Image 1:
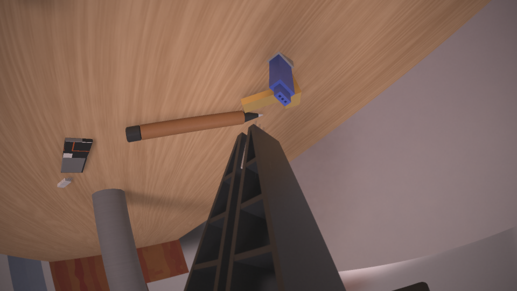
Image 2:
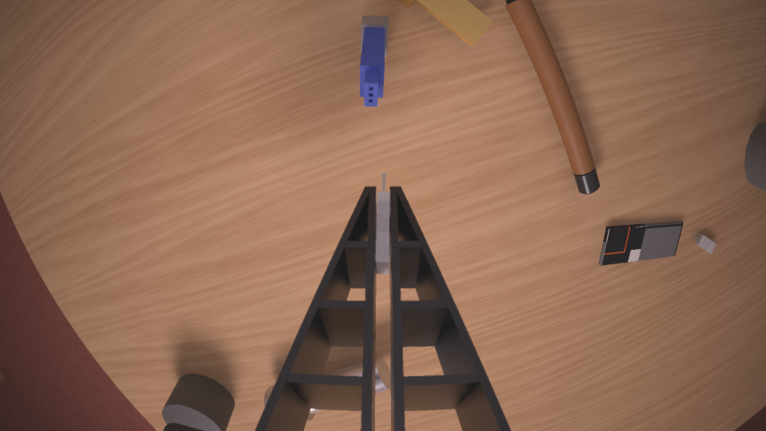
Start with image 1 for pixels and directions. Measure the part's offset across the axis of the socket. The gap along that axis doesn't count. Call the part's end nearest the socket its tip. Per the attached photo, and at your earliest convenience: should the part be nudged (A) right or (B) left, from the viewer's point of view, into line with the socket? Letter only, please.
A

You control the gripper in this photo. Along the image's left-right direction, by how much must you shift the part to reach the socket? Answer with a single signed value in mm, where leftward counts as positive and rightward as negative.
-12 mm

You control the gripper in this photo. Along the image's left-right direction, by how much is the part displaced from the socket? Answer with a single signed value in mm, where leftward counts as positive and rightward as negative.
+12 mm

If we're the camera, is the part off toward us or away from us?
toward us

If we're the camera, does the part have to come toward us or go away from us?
away from us
